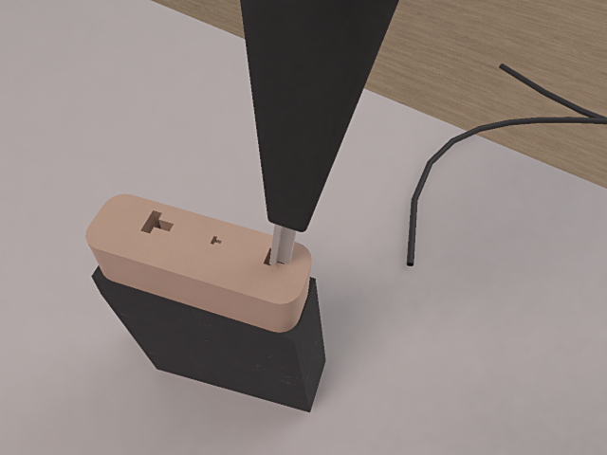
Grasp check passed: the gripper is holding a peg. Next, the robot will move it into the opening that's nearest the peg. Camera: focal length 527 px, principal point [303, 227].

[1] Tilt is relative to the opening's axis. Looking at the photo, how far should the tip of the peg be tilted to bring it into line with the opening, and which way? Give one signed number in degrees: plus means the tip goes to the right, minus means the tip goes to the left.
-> 4°

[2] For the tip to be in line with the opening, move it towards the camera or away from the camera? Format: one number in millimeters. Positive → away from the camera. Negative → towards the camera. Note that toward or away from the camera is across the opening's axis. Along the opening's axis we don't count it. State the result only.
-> 1
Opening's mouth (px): [276, 258]
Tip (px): [281, 259]
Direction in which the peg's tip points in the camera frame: [-0.12, 0.56, 0.82]
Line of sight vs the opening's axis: 32°

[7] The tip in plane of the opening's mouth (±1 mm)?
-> Yes
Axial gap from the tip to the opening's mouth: 0 mm
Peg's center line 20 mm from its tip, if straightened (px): [282, 235]
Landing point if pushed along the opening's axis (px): [281, 260]
